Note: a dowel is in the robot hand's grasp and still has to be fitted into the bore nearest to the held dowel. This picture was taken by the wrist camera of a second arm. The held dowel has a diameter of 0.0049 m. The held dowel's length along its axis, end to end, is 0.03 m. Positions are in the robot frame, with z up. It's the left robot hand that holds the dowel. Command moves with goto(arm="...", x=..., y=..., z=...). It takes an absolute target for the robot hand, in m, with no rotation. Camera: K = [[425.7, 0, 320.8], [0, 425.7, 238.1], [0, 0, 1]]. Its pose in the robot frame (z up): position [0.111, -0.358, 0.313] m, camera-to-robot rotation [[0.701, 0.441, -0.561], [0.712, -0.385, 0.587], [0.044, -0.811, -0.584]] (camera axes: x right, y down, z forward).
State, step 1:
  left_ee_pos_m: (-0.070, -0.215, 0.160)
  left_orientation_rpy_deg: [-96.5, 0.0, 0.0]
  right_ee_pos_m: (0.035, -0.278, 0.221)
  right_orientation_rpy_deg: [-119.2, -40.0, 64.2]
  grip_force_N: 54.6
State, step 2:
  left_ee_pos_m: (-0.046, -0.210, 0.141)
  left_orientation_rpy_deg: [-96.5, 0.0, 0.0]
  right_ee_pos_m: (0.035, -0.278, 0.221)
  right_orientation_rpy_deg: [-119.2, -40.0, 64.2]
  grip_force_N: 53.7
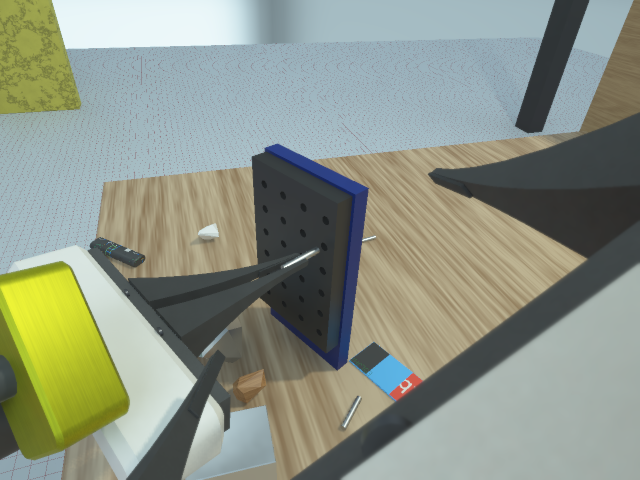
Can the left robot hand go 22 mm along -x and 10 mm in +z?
goto(arm="left", x=-0.068, y=-0.210, z=0.151)

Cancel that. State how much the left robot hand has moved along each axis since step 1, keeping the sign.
(0.024, 0.005, -0.019)

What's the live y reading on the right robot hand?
-0.278

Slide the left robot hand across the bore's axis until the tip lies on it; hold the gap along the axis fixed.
goto(arm="left", x=-0.045, y=-0.210, z=0.141)
